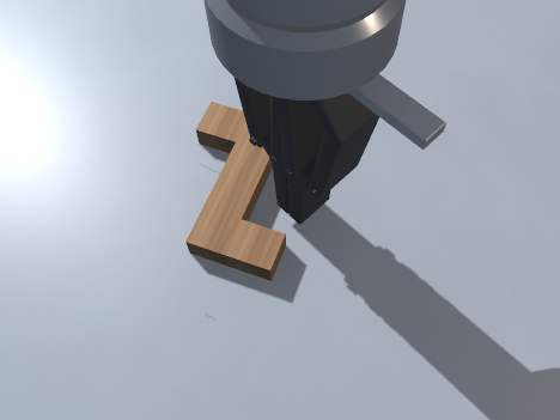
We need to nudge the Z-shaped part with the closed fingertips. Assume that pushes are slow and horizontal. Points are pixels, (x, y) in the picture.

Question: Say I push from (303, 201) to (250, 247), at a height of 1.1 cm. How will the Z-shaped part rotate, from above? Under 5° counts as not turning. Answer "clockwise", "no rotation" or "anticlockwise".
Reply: clockwise
